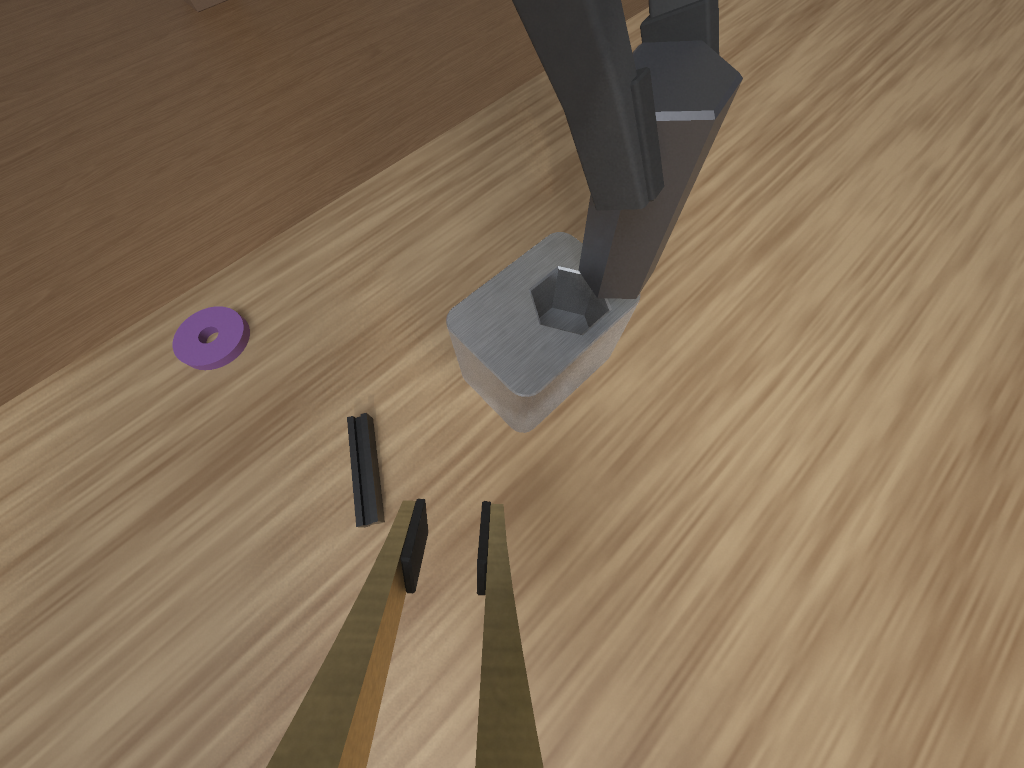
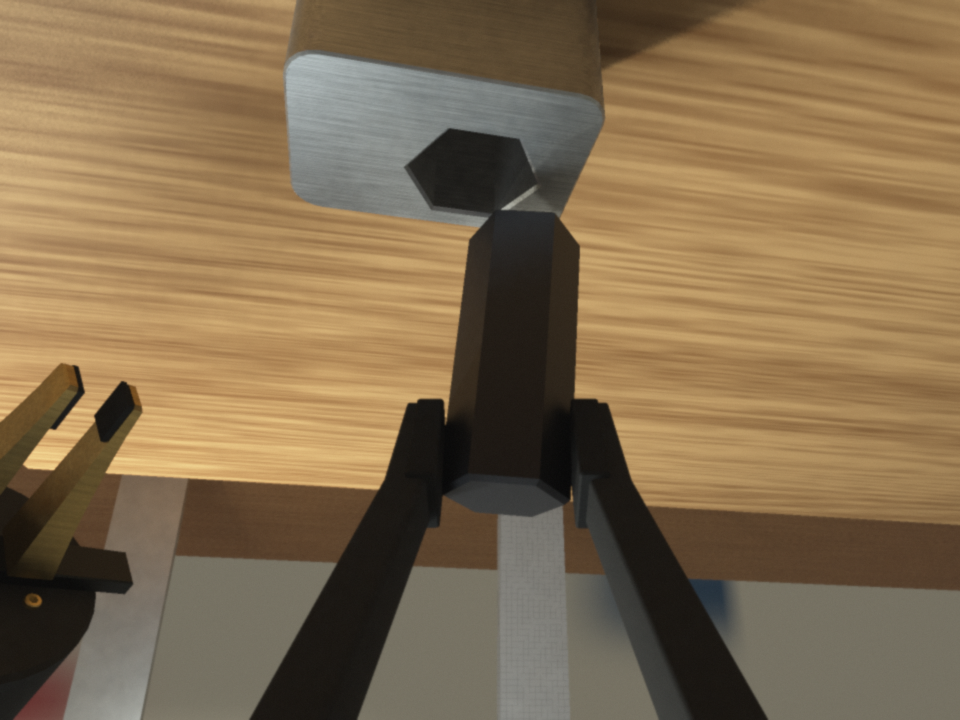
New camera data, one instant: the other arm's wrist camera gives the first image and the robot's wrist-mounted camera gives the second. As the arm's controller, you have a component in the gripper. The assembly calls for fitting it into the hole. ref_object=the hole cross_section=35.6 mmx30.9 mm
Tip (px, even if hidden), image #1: x=615, y=272
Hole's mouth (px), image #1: x=569, y=299
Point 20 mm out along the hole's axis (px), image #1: x=576, y=268
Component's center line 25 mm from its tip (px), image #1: x=628, y=229
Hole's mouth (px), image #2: x=473, y=177
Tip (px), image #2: x=524, y=239
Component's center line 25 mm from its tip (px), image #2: x=518, y=316
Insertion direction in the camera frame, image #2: [0.01, -0.90, 0.43]
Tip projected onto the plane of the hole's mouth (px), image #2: x=524, y=205
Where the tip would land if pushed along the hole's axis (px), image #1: x=608, y=290
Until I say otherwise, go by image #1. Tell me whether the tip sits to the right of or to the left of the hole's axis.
Right
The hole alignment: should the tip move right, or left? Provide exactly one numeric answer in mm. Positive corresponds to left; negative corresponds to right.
15.2
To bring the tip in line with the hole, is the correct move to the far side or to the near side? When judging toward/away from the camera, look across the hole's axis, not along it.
Near side
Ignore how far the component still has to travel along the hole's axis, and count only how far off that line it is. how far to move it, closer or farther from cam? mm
closer, 10.2 mm
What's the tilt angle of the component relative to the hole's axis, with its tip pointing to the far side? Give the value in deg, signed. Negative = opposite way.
4
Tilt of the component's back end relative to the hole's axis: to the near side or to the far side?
Near side
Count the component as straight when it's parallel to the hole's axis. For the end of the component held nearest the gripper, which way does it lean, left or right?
left
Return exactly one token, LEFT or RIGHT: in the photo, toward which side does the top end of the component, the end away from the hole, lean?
LEFT
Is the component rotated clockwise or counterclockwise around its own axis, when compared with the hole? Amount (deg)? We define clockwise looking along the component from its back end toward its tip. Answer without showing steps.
13° counterclockwise
